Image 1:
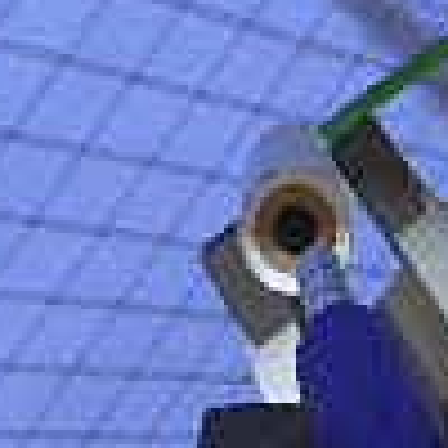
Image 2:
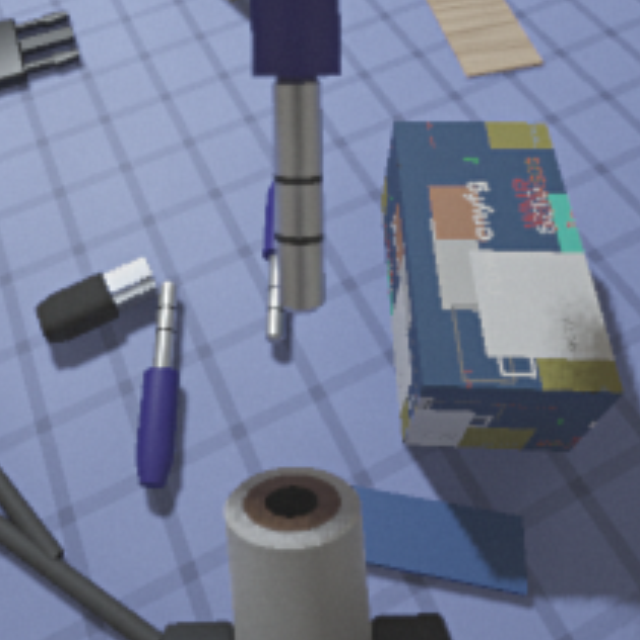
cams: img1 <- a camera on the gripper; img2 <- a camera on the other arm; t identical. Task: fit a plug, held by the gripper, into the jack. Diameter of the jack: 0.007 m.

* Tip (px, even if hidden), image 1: (318, 271)
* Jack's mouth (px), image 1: (295, 229)
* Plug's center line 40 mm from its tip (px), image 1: (361, 404)
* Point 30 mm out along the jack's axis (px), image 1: (298, 300)
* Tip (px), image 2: (301, 307)
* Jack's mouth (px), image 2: (291, 501)
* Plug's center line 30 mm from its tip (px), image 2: (296, 75)
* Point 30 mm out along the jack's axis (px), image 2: (272, 270)
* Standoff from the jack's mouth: 25.1 mm
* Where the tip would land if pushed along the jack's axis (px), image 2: (317, 501)
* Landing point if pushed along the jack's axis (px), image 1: (313, 216)
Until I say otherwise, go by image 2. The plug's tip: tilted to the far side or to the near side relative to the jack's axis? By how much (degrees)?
Far side, 2°
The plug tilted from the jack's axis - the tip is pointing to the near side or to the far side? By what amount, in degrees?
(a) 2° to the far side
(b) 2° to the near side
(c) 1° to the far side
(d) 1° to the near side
a
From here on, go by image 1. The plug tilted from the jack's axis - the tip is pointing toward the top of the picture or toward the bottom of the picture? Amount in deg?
Down, 1°
